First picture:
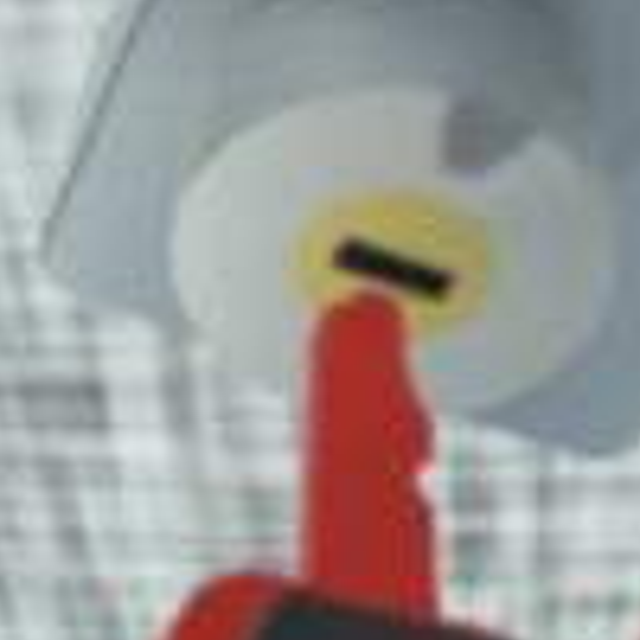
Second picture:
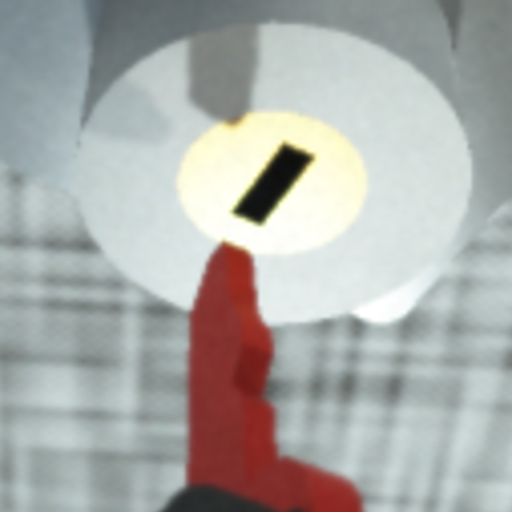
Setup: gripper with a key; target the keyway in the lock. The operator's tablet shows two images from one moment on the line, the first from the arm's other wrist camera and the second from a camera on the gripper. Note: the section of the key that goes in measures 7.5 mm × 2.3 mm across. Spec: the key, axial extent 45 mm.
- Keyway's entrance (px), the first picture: x=393, y=270
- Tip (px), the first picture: x=374, y=304
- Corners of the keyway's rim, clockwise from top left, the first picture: x=344, y=234, x=460, y=273, x=441, y=304, x=326, y=265
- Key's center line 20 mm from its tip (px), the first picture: x=371, y=568
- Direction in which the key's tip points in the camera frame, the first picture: [0.01, -0.60, 0.80]
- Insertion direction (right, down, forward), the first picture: [0.01, -0.57, 0.82]
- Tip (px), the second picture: x=229, y=254
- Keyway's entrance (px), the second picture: x=272, y=184
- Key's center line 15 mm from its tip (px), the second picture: x=231, y=425
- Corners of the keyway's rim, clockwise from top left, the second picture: x=283, y=139, x=319, y=155, x=262, y=228, x=227, y=213
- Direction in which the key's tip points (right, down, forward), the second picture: [-0.02, -0.57, 0.82]
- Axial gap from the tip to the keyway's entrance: 6 mm
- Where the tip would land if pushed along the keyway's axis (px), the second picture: x=231, y=192
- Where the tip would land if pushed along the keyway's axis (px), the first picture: x=376, y=236

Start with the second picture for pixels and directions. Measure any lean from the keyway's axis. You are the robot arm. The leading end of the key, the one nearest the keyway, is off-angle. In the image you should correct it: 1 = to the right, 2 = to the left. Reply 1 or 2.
1

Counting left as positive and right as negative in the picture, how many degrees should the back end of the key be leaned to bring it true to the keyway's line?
2°

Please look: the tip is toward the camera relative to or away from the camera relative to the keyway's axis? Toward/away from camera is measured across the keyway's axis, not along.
Away

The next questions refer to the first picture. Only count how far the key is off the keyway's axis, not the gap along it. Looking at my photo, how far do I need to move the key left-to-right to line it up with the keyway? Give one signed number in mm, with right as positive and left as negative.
+1 mm

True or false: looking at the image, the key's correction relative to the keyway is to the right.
True

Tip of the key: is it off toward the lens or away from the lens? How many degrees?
Toward the lens, 2°

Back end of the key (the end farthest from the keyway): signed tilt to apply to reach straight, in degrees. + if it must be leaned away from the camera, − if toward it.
-2°

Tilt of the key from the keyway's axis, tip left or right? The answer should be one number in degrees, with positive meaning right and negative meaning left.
0
